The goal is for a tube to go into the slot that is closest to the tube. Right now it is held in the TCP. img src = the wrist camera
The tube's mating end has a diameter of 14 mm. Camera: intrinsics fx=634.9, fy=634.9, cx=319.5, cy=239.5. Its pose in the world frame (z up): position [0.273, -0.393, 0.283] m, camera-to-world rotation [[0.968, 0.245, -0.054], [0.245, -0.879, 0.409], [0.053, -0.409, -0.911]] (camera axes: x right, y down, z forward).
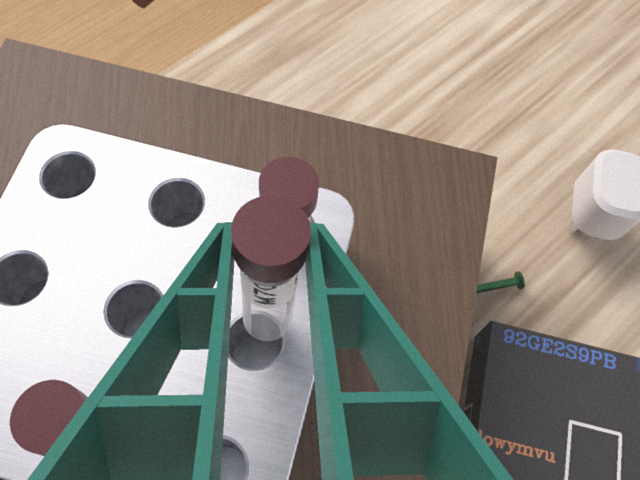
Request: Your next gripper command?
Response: Swing the tube's upper end 2 deg left and 2 deg toward the camera, pivoting on its bottom. Move the tube 4.4 mm left and 3.6 mm toward the camera. Then slide it straight in.
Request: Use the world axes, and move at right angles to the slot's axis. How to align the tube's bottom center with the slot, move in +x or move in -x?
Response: -x
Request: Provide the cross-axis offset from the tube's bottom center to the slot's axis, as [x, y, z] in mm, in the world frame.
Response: [-2.7, -5.0, 0.0]
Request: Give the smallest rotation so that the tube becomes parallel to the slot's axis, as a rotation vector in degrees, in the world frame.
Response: [3, -1, 0]
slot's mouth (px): (254, 340)
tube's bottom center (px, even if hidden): (267, 318)
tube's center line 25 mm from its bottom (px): (268, 285)
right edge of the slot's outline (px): (282, 336)
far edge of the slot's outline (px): (251, 313)
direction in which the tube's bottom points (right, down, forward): [-0.09, 0.45, 0.89]
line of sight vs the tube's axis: 20 deg
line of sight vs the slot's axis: 15 deg
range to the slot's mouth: 19.1 cm
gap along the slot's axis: 7.8 mm
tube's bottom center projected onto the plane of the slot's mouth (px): (268, 326)
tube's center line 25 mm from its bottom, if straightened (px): (265, 289)
